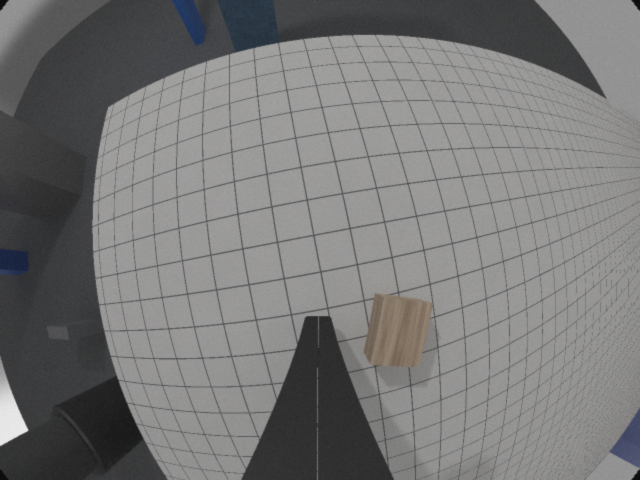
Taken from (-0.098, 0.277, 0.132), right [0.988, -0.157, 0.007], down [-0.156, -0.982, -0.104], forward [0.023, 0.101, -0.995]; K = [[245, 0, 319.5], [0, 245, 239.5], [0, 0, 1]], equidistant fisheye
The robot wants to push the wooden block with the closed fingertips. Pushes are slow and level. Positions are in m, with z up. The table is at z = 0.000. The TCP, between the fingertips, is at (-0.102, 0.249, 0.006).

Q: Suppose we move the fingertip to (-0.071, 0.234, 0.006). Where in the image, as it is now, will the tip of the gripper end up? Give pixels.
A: (381, 335)

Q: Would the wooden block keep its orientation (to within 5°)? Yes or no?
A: No

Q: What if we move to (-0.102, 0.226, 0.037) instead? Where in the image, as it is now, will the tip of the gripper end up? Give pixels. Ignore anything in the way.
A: (327, 386)

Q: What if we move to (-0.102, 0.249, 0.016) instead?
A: (318, 323)
